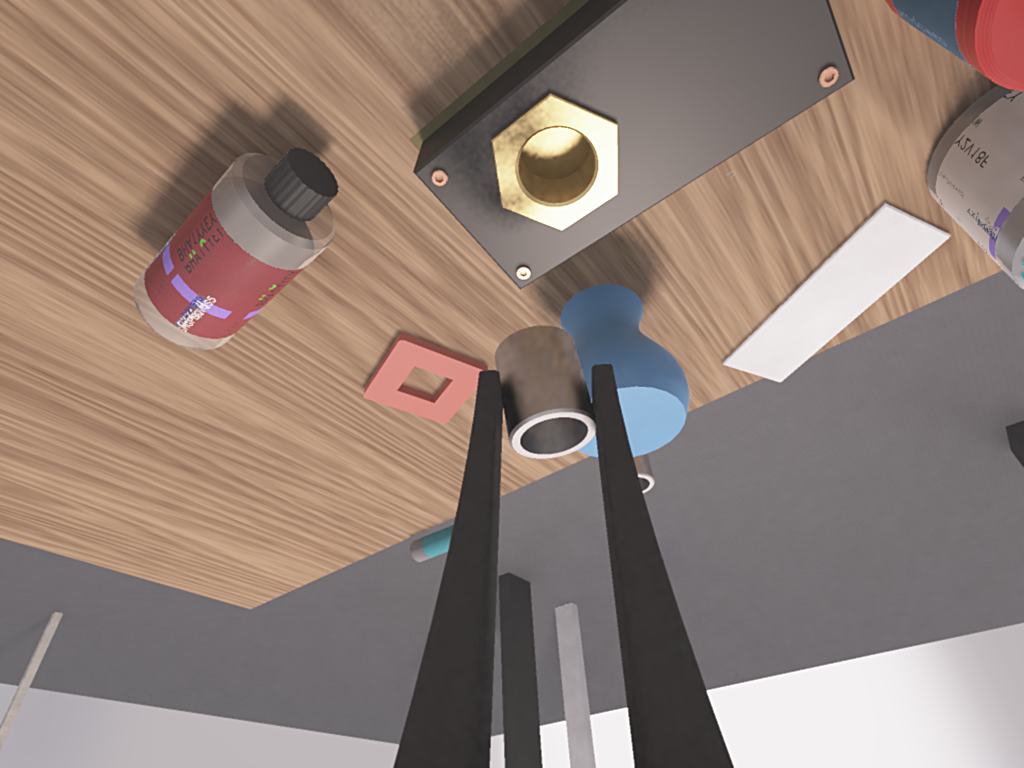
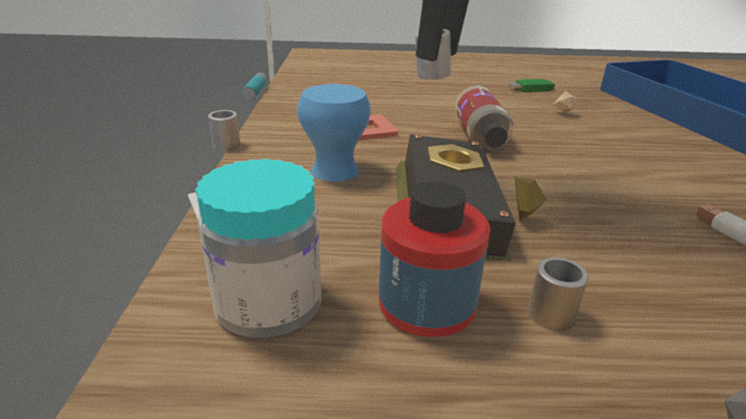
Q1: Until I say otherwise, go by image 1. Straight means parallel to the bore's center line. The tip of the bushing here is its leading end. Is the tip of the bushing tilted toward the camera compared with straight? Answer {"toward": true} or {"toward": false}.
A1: {"toward": true}

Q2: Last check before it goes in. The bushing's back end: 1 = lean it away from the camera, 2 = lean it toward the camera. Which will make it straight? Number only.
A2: 2

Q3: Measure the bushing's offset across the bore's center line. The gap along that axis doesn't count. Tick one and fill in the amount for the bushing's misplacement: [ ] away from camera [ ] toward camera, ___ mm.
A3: Away from camera, 29.6 mm

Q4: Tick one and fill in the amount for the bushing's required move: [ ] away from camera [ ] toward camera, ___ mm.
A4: Toward camera, 29.6 mm

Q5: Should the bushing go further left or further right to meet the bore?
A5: right

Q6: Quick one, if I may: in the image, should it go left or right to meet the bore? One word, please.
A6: right

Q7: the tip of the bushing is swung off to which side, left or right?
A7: left

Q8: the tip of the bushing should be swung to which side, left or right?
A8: right
